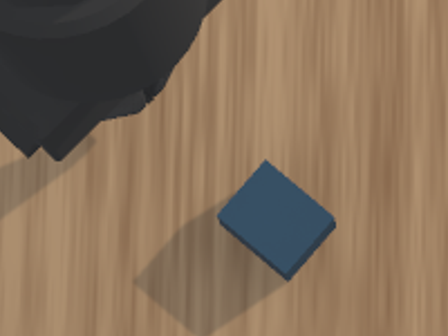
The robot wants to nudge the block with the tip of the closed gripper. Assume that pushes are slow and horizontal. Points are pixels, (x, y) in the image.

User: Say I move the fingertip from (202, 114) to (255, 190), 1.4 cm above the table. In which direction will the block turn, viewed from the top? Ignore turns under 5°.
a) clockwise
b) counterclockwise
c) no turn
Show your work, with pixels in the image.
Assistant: In the image, it goes mostly down.
The center of mass is at (277, 221).
The push's line passes through the center of mass.
Pushing down, through the center of mass, slides it with almost no turn.
Answer: c
